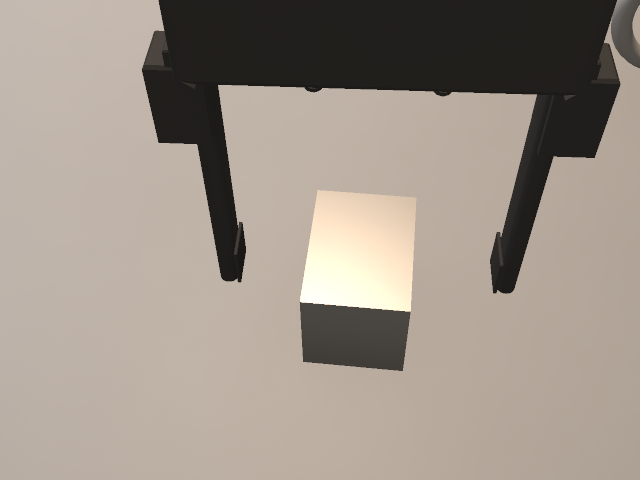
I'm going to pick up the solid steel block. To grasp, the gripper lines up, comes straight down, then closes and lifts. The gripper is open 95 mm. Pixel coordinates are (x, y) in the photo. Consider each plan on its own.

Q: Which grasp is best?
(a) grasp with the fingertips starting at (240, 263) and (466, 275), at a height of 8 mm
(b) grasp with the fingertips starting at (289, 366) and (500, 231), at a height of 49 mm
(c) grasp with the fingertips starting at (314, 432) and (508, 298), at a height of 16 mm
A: (a)

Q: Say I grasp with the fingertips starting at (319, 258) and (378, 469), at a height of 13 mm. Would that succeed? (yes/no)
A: no

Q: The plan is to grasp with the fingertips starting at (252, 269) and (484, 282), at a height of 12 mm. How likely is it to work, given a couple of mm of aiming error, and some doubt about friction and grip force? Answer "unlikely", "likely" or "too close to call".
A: likely

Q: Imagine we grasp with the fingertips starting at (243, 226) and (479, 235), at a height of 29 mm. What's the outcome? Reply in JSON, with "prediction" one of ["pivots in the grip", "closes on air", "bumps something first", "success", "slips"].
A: {"prediction": "success"}

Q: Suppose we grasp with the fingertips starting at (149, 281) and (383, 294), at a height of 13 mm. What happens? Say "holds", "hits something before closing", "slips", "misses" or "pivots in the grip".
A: hits something before closing

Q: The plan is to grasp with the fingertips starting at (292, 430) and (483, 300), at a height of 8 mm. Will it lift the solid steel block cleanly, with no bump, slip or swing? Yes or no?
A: No

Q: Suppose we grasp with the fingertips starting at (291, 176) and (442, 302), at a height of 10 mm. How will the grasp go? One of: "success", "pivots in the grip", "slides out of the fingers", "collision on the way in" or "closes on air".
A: slides out of the fingers

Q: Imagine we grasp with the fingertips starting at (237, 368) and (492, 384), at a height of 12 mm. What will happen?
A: The fingers miss it, and close on air.
